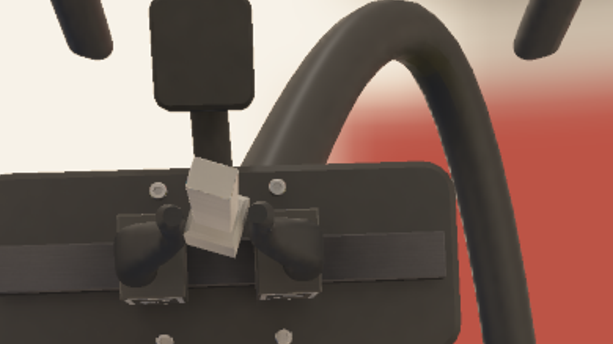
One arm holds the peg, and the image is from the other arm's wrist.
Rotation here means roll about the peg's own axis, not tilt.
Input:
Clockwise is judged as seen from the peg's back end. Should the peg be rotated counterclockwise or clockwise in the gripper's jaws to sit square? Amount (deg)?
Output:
Clockwise, 18°
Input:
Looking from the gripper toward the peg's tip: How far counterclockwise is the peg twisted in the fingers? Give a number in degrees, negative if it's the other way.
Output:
18
